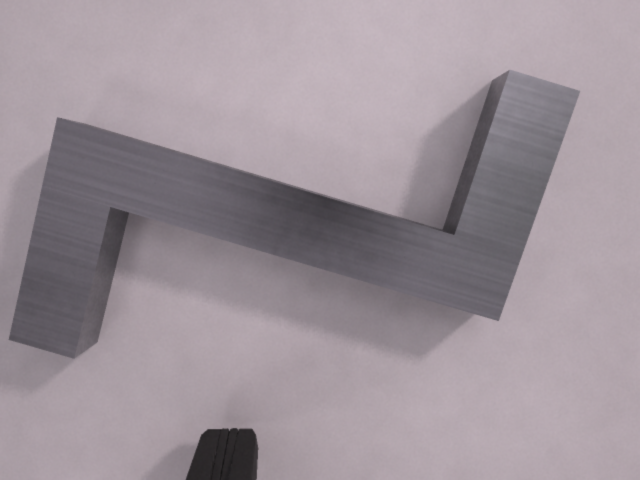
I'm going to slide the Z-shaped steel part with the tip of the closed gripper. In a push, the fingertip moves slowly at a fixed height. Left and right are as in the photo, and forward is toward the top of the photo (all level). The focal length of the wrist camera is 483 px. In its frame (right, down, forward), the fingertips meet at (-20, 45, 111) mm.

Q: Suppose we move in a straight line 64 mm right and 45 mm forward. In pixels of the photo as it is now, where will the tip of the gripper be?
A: (520, 239)

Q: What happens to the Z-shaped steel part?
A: It slides, and turns counterclockwise by about 15° (seen from above).

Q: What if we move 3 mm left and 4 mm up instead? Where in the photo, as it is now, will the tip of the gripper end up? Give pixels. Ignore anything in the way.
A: (211, 443)
